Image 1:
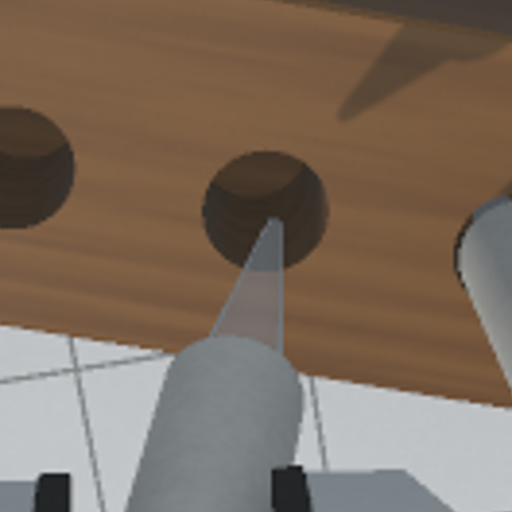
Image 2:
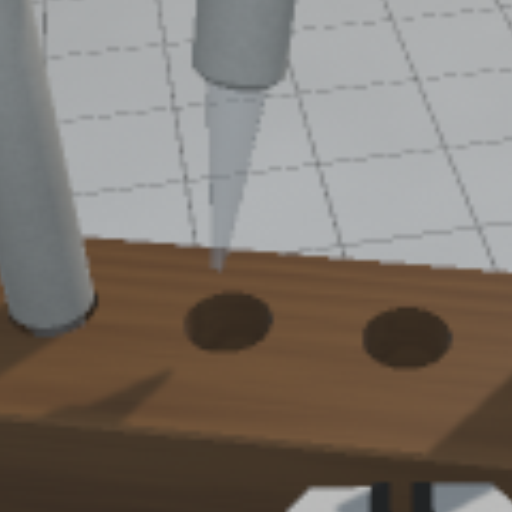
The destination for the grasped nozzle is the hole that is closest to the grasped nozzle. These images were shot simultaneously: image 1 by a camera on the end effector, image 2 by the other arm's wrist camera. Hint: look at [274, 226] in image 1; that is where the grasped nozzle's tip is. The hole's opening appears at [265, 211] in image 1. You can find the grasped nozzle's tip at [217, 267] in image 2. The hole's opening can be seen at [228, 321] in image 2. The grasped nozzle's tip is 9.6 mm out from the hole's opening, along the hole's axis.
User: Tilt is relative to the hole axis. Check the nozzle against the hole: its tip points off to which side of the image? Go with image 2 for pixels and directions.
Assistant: Left
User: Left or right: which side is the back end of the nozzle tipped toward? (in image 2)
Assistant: Right
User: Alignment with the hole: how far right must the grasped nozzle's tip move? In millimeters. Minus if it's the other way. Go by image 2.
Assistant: +0.4
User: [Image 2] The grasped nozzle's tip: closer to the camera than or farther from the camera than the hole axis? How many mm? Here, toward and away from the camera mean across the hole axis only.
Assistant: closer, 1.7 mm
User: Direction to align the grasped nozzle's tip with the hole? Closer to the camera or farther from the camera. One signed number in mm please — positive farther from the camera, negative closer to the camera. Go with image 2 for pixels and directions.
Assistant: +1.7
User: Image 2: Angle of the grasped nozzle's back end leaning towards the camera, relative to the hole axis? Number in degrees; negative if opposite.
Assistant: -12
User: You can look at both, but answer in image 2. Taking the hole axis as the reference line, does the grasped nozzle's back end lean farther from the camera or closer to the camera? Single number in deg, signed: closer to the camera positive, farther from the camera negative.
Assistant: -12
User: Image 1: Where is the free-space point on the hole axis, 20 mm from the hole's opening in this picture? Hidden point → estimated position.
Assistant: [280, 292]
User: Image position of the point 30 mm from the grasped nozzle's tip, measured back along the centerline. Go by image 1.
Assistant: [217, 461]
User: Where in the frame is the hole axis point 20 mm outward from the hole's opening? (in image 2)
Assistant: [210, 180]
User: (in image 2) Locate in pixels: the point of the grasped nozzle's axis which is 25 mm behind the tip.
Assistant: [241, 46]
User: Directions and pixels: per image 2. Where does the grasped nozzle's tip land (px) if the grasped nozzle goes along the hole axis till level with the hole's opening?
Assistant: [225, 332]
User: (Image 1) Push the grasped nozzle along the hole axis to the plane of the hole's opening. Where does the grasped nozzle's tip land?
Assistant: [268, 191]
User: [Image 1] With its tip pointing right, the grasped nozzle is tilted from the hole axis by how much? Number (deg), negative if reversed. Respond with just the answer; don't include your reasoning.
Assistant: +12
